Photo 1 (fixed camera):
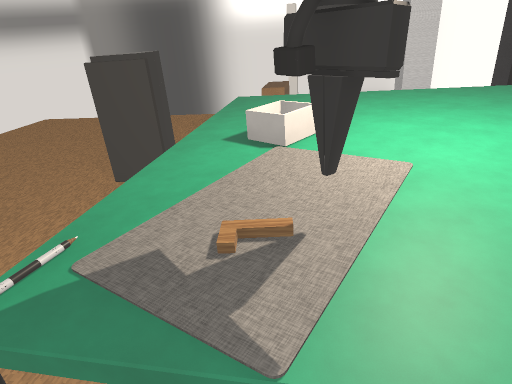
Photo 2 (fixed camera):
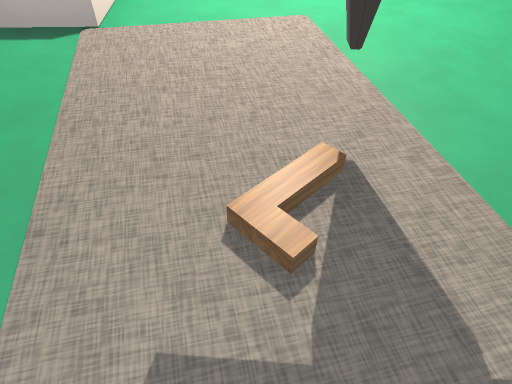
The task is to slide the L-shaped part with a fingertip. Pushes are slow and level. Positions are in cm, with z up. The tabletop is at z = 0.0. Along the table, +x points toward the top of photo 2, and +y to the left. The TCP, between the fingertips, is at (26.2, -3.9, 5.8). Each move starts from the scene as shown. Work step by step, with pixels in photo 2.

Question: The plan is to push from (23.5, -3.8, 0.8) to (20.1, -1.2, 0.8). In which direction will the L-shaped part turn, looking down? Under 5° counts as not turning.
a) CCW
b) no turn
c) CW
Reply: Center of mass: (288, 198)
Path: (344, 134) to (312, 166)
Looking along the push, its line passes 0.3 cm right of the center of mass.
That leaves almost no lever to turn it.
Answer: b

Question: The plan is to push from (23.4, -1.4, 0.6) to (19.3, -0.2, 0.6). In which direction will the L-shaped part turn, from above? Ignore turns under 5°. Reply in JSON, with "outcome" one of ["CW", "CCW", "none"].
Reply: Center of mass: (288, 198)
Path: (310, 136) to (296, 176)
The line of the push goes through the center of mass.
The fingertip meets that side 62° from head-on, so it slides along it, and the force ends up left of the center of mass.
That turns it clockwise.
Answer: {"outcome": "CW"}
